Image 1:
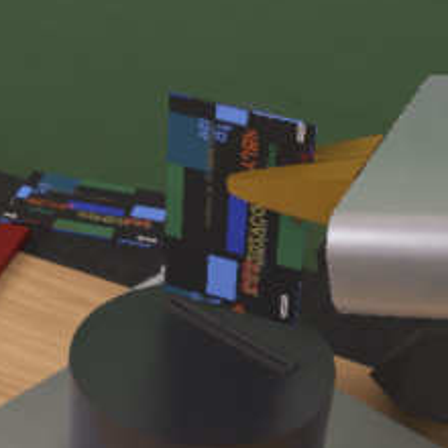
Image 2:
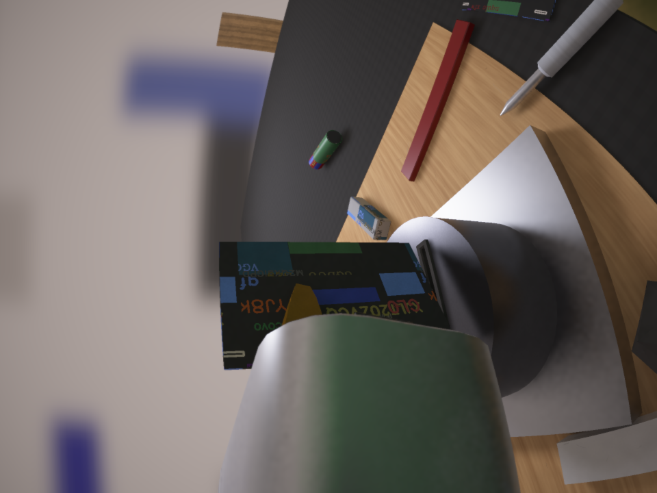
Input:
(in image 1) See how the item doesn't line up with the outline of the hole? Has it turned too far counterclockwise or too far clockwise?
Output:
counterclockwise
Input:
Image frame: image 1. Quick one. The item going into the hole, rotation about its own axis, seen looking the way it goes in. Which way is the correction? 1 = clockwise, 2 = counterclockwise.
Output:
1
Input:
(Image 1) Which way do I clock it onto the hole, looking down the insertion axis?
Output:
Clockwise
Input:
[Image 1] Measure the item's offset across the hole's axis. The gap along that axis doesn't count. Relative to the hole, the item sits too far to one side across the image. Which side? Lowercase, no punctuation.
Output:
left
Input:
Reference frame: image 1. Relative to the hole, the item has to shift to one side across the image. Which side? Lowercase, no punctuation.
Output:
right
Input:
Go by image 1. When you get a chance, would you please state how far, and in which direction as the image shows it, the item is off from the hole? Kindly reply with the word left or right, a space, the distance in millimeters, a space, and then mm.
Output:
left 1.1 mm
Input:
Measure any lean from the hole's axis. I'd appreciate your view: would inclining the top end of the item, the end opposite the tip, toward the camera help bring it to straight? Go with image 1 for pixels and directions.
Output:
No
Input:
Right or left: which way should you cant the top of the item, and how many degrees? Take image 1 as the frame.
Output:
Right, 2 degrees
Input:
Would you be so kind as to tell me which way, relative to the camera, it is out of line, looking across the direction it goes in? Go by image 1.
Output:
Away from the camera
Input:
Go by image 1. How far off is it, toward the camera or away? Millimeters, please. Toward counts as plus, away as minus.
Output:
-8.2 mm
